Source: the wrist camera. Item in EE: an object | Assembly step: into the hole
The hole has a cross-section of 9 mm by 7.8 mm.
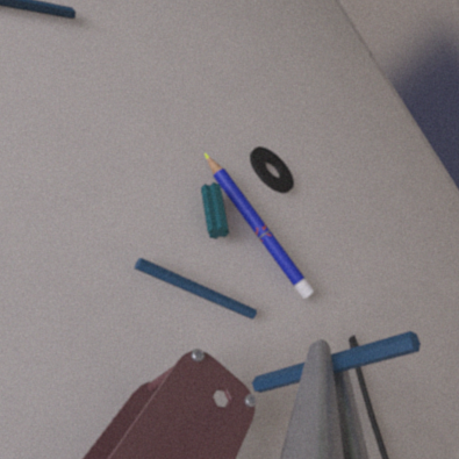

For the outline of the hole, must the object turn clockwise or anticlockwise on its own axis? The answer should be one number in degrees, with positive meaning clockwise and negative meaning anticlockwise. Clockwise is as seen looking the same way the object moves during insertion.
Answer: -2

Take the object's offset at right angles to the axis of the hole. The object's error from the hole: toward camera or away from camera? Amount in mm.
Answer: Away from camera, 11.7 mm.

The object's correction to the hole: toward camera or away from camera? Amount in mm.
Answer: Toward camera, 11.7 mm.

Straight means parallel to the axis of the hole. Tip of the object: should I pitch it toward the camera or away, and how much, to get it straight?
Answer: Toward, 2°

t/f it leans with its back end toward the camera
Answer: true

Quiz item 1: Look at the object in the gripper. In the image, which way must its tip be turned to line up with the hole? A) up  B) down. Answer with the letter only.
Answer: B

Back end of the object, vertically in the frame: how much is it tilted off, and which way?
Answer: 10°, down

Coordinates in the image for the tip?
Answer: (257, 384)

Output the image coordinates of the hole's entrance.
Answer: (222, 397)

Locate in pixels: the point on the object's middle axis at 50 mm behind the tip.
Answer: (343, 360)

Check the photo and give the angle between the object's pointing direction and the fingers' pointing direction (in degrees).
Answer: 68°

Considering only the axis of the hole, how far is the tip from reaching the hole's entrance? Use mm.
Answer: 11.0 mm

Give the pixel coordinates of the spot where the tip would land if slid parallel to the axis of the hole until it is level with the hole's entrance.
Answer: (242, 392)

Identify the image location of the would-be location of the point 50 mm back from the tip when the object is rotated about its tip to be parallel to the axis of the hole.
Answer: (336, 340)
